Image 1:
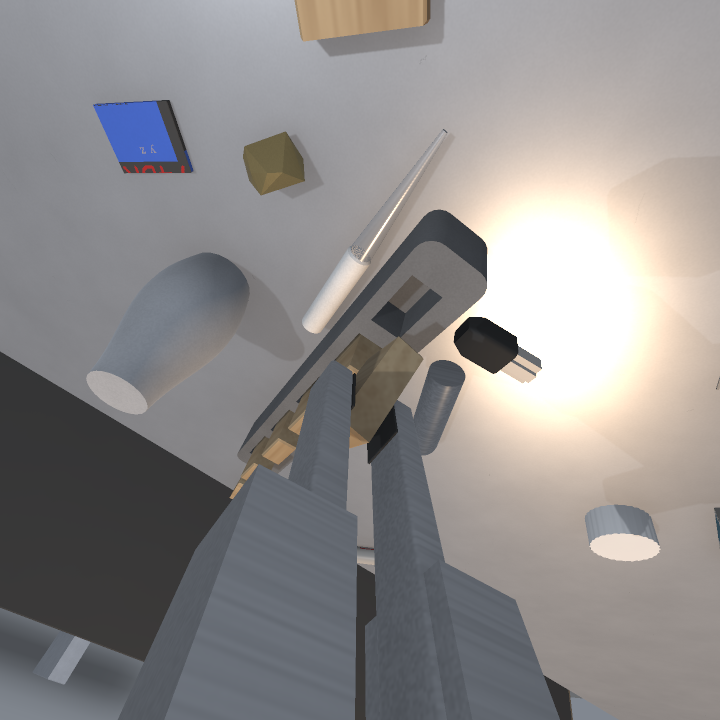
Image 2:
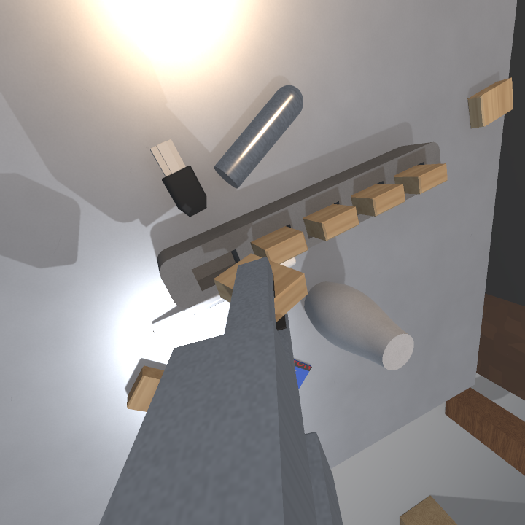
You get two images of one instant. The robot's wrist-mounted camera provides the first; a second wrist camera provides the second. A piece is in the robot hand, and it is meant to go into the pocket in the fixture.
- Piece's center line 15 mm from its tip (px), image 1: [372, 388]
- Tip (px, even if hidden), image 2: [234, 274]
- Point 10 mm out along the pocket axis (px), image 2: [223, 275]
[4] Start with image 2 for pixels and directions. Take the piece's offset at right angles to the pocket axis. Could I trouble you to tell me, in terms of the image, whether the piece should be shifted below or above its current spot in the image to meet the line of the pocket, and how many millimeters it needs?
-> Below, 4 mm
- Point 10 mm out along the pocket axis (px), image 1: [400, 325]
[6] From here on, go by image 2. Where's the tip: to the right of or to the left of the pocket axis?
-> Right
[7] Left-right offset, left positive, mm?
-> -3 mm
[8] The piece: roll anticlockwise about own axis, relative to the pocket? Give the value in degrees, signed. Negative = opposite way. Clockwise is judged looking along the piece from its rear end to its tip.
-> 0.0
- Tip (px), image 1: [394, 357]
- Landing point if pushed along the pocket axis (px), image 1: [404, 319]
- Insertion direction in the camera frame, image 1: [0.23, -0.67, 0.70]
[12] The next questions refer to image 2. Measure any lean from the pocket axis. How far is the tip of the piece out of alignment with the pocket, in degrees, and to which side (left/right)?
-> 20.7 degrees, left
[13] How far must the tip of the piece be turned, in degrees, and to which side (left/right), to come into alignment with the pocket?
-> 20.7 degrees, right
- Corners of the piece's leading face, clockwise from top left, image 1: [371, 358], [400, 337], [421, 356], [390, 374]
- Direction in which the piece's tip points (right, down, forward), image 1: [0.53, -0.69, 0.49]
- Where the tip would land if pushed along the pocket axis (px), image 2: [223, 262]
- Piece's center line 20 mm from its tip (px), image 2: [262, 287]
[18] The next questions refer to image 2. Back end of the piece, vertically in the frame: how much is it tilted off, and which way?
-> 3.8°, down
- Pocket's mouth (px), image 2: [218, 270]
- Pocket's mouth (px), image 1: [405, 309]
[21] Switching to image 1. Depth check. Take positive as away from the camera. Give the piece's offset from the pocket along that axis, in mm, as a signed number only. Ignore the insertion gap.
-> +5
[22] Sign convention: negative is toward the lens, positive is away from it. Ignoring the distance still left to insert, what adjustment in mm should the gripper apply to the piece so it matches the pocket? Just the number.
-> -5
